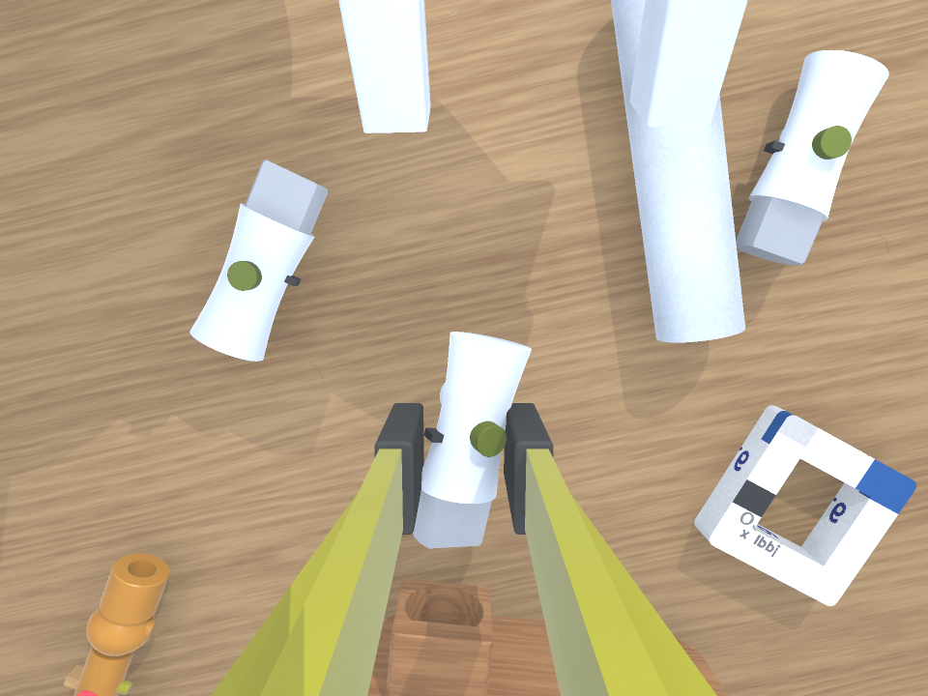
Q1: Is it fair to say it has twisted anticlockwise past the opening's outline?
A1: Yes

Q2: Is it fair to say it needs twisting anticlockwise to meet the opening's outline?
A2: No

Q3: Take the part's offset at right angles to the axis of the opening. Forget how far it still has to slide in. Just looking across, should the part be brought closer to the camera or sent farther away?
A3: farther away

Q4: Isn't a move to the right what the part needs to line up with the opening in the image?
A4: Yes

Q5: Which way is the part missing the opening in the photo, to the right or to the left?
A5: It's missing it to the left.

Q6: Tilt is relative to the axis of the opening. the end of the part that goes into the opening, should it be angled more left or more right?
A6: right

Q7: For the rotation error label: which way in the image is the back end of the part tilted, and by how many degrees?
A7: Right, 6.3°
